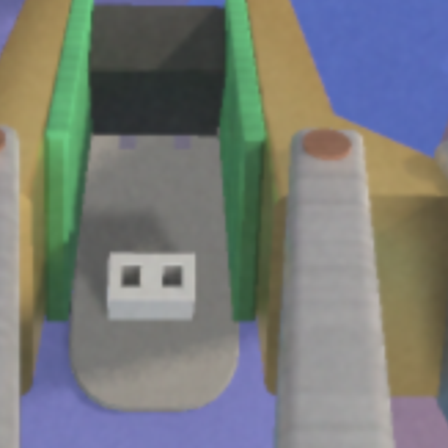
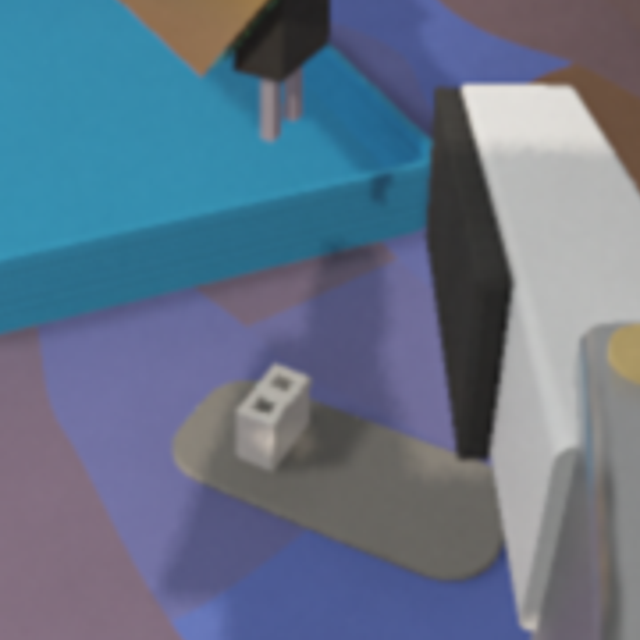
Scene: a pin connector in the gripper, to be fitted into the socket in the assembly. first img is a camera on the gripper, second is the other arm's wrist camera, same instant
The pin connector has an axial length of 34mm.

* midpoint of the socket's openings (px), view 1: (151, 275)
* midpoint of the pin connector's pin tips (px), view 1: (155, 141)
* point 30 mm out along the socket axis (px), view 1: (153, 223)
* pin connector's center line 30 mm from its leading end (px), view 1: (157, 50)
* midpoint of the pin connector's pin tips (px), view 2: (281, 126)
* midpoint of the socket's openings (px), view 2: (274, 393)
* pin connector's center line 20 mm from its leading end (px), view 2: (283, 21)
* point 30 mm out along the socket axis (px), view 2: (275, 281)
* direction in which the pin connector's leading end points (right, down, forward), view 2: [-0.03, 0.81, 0.59]
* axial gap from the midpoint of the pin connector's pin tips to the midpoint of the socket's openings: 64 mm
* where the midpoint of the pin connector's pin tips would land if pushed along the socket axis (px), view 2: (276, 394)
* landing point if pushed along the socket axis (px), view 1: (151, 272)
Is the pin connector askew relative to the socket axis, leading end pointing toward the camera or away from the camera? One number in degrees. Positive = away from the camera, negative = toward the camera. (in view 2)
0
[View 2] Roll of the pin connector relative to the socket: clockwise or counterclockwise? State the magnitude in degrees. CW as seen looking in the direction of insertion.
0°
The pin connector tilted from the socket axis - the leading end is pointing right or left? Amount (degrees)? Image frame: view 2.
0°
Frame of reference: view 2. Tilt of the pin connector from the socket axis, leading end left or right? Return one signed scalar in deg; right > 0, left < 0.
0
